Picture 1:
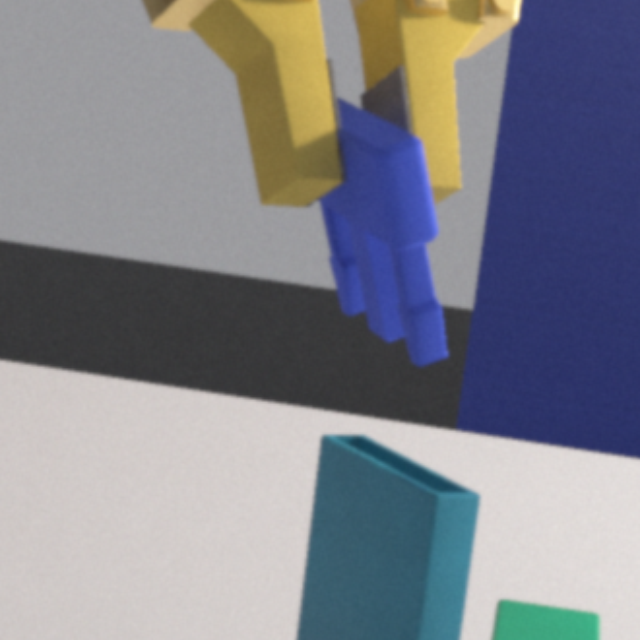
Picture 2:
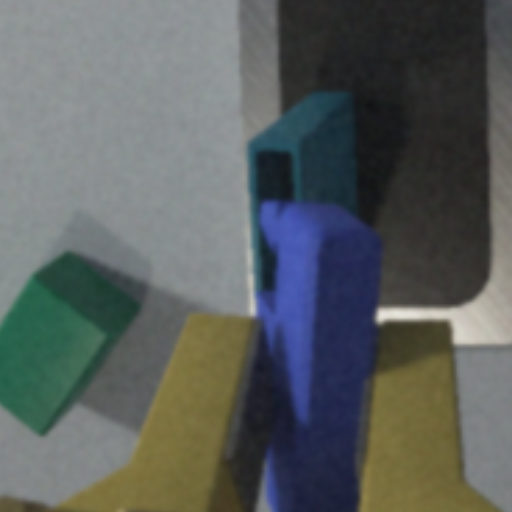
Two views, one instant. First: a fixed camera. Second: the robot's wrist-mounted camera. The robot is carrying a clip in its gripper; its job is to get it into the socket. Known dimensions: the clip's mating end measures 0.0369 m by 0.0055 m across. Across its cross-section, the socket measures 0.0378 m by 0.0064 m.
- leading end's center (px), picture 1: (392, 332)
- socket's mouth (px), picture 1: (398, 463)
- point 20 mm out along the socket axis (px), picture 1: (412, 351)
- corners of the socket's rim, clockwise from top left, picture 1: (330, 435), (360, 435), (470, 492), (439, 493)
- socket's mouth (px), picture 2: (278, 262)
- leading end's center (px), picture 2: (273, 314)
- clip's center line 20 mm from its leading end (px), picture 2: (301, 356)
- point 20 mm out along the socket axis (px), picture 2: (251, 299)
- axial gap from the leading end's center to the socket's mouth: 0.0231 m
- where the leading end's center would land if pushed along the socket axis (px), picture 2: (301, 270)
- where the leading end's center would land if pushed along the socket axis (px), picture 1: (376, 461)
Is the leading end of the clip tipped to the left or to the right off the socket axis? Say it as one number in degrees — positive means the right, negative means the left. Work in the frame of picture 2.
-22
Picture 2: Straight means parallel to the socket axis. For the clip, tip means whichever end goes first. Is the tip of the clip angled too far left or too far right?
Too far left
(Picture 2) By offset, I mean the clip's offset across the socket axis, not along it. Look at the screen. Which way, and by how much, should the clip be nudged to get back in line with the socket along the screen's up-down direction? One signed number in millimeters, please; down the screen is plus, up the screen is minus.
-1.1 mm
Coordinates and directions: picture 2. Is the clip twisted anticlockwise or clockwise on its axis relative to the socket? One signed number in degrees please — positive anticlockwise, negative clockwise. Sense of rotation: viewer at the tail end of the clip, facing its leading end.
-6
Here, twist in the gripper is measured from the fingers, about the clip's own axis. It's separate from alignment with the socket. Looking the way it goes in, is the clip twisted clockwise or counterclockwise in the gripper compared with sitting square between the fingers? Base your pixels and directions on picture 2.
It's twisted clockwise in the gripper.
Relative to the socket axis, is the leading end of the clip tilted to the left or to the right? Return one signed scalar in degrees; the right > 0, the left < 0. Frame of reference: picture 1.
17
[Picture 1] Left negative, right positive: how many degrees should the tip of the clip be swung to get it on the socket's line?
-17°
